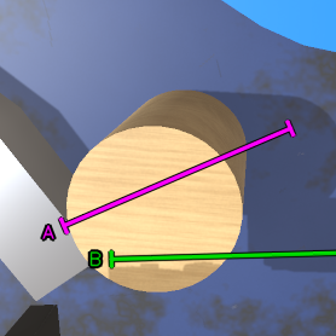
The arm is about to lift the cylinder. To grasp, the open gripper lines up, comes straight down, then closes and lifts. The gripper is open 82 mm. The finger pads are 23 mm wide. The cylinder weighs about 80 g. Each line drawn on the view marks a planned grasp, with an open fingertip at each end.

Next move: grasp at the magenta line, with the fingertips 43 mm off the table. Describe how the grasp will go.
It's held firmly, and lifts cleanly.
